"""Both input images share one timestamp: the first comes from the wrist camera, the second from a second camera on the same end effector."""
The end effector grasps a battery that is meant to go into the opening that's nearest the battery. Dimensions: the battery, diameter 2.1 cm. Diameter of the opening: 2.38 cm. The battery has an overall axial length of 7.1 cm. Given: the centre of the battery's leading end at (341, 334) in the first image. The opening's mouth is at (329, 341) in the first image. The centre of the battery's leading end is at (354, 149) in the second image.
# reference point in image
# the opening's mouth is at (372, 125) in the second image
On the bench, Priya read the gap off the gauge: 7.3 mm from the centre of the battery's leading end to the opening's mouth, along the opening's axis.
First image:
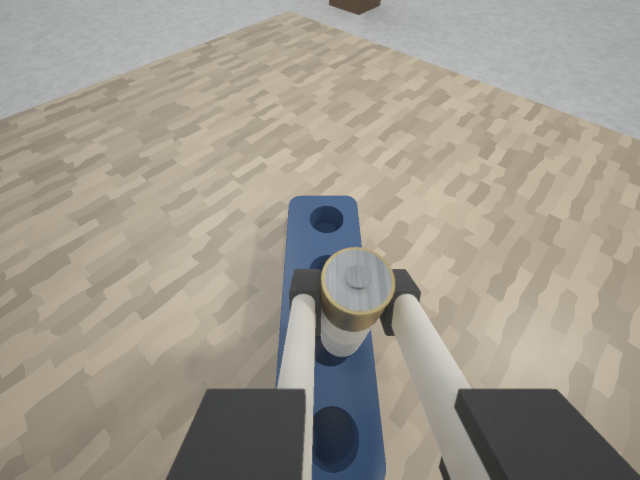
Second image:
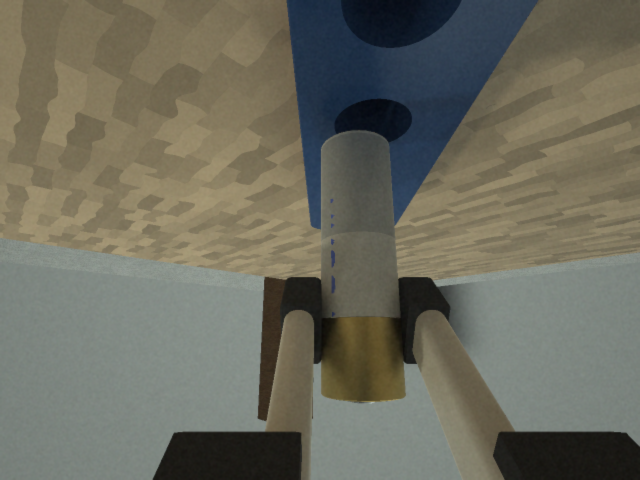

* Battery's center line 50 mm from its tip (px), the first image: (351, 301)
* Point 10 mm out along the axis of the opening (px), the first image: (330, 337)
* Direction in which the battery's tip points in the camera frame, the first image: [0.00, 0.54, 0.84]
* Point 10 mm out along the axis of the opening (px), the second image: (374, 153)
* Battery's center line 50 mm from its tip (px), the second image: (360, 314)
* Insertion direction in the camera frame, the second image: [0.00, -0.96, 0.29]
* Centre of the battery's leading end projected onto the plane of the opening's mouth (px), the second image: (354, 129)
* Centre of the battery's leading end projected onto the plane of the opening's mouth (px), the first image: (340, 337)
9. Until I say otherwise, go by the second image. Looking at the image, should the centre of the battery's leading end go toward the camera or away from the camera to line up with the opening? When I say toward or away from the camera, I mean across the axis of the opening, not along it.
Toward
